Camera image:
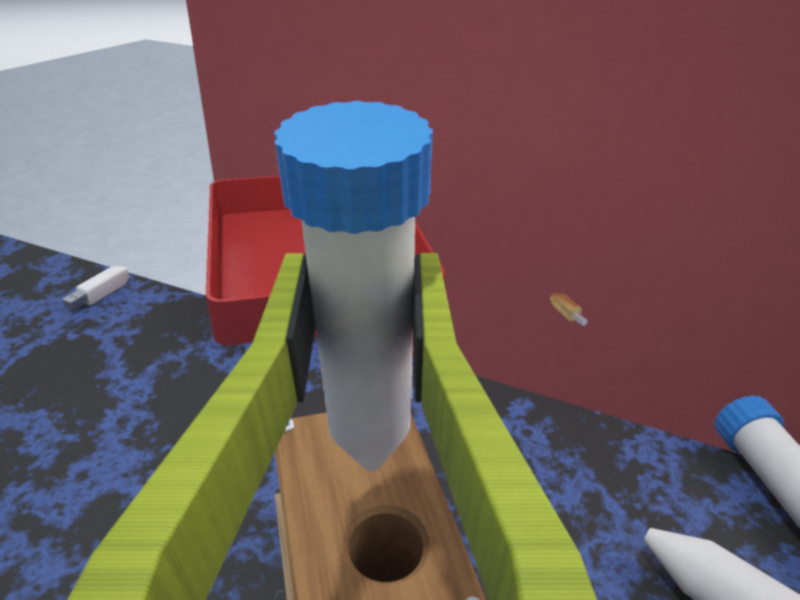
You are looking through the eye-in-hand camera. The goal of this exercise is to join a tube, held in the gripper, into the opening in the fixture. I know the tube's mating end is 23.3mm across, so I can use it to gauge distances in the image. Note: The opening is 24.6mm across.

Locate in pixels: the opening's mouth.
(386, 542)

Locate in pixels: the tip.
(371, 463)

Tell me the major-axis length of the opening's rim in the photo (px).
75 px

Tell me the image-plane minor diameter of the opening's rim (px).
68 px

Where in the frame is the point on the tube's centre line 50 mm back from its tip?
(365, 348)

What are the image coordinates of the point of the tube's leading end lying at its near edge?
(371, 471)

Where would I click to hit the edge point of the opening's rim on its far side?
(386, 509)

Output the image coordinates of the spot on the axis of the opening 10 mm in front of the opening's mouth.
(386, 524)

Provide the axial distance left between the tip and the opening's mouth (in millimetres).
30.8 mm

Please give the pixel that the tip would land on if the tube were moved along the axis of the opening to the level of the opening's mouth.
(370, 523)

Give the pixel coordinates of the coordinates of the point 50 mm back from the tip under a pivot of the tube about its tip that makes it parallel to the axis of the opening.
(373, 334)

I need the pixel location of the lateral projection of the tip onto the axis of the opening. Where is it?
(388, 481)

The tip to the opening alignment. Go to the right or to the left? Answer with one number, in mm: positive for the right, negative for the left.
5.2

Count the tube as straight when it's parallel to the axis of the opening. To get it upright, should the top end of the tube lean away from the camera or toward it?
away

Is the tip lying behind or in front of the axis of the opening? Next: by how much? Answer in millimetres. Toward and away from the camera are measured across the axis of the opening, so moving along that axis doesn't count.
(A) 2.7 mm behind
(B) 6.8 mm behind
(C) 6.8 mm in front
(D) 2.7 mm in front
B

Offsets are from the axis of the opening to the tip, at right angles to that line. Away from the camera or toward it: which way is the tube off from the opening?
away

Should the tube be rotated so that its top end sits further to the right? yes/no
yes

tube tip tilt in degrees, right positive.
2
